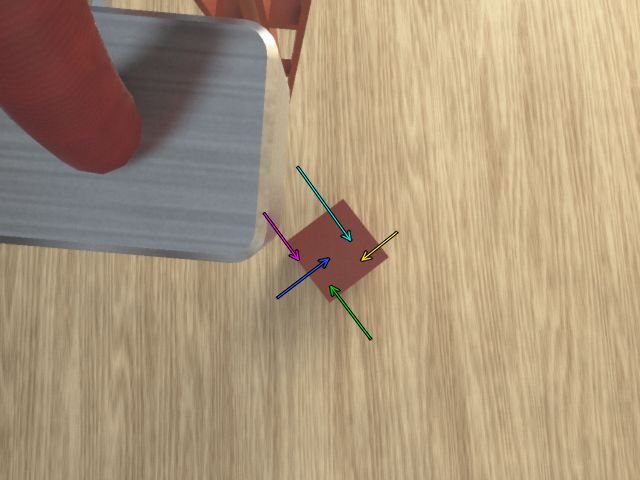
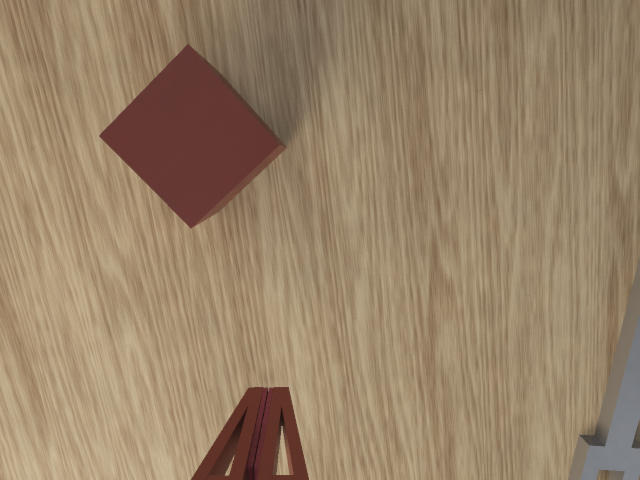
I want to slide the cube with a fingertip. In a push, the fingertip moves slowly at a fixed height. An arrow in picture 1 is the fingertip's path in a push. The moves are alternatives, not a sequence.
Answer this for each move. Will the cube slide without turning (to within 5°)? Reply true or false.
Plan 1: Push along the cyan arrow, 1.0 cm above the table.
false
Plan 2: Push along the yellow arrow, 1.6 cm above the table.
false
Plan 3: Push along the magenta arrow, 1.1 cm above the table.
false
